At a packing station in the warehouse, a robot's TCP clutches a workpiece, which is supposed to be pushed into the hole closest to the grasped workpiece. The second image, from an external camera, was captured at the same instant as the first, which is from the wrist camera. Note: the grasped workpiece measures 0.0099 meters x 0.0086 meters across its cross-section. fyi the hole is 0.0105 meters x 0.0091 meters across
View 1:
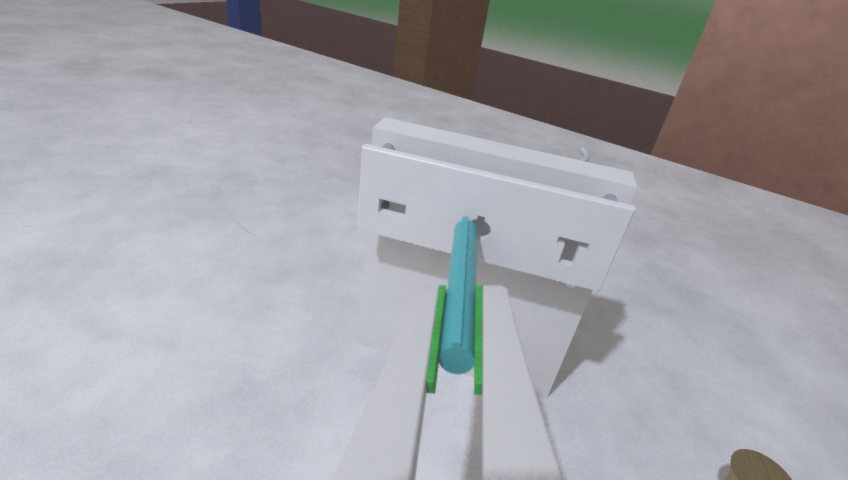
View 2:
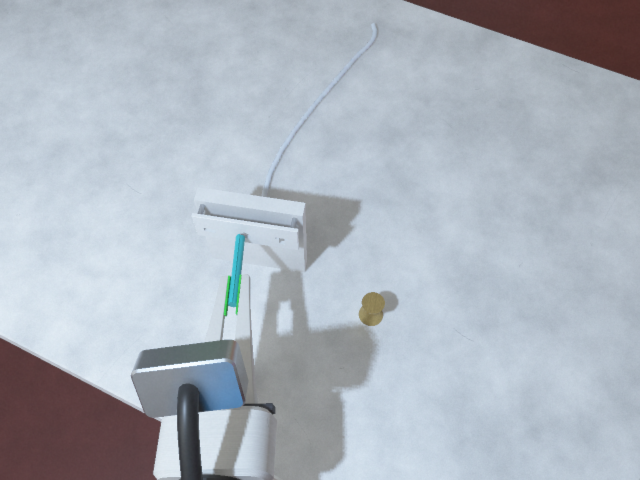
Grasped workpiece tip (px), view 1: [465, 230]
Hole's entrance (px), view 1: [478, 230]
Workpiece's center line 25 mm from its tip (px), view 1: [463, 265]
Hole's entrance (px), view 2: [245, 235]
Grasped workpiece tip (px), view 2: [240, 237]
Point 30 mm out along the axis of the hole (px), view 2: [238, 264]
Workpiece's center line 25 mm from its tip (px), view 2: [237, 260]
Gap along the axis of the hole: 2.1 mm
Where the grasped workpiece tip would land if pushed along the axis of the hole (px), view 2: [240, 235]
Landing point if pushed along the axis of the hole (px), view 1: [466, 227]
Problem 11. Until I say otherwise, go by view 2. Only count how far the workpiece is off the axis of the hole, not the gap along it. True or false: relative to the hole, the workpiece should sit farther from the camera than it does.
False
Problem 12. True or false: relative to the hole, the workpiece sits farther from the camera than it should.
True
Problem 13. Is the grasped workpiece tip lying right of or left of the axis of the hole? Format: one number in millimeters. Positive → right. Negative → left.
-4.2
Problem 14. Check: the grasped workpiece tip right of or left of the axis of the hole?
Left
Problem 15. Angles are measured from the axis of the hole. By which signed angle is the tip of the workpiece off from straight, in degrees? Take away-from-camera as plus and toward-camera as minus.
+5.9°
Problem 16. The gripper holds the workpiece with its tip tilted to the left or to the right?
The tip is tilted to the left.
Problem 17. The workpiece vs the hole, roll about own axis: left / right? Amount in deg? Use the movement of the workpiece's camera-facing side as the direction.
12.0° left
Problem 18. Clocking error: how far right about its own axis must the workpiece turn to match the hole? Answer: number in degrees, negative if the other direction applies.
12.0
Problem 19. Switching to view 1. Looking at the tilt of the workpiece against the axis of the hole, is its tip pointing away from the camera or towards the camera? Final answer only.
Away
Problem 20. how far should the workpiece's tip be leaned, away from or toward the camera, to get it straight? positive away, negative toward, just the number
-5.1°
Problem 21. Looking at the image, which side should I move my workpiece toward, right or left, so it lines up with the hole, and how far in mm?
Right, 4.3 mm
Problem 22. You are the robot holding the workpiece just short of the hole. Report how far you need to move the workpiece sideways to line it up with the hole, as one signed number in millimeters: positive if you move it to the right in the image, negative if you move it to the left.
+4.3 mm
